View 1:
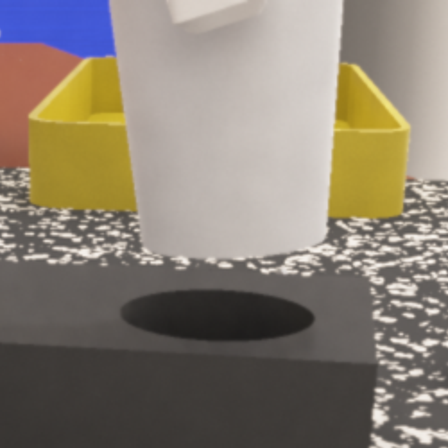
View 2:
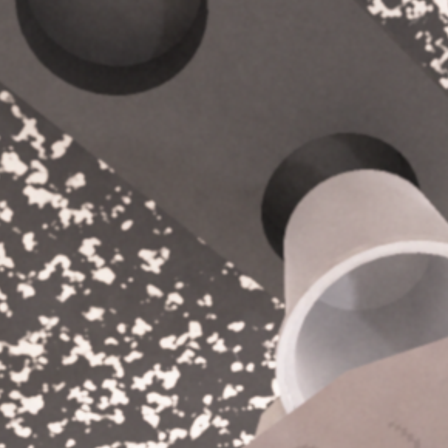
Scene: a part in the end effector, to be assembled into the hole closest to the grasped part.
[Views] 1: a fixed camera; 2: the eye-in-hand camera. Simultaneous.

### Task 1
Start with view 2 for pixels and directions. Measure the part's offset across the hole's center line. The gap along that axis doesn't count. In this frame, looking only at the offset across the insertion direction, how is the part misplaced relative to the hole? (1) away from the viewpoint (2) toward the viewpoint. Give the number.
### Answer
1
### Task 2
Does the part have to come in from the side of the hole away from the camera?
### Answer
Yes
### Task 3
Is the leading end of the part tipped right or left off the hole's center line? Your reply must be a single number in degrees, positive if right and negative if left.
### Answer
1
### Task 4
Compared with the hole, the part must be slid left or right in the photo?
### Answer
Left
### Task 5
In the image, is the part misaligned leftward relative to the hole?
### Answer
No
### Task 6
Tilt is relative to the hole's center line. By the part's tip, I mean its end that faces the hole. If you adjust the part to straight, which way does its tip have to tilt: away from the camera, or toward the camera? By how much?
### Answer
Toward the camera, 4 degrees
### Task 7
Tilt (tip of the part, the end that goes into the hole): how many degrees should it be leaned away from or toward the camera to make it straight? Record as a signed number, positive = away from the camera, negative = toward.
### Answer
-4°
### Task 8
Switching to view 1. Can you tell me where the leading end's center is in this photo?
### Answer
(233, 239)
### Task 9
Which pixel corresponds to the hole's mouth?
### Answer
(216, 313)
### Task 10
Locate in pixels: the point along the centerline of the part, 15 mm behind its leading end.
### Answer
(230, 132)
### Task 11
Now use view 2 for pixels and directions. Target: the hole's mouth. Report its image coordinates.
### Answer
(342, 208)
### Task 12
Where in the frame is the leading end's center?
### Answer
(362, 243)
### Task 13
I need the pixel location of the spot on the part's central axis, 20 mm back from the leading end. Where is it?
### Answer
(382, 296)
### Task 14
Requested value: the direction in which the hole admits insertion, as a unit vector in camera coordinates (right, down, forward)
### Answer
[-0.22, -0.42, 0.88]
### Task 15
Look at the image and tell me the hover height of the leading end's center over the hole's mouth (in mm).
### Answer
11.1
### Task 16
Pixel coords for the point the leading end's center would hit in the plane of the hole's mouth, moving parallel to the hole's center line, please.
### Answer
(349, 214)
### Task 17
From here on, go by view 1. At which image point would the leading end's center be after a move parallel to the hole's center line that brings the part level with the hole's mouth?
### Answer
(230, 314)
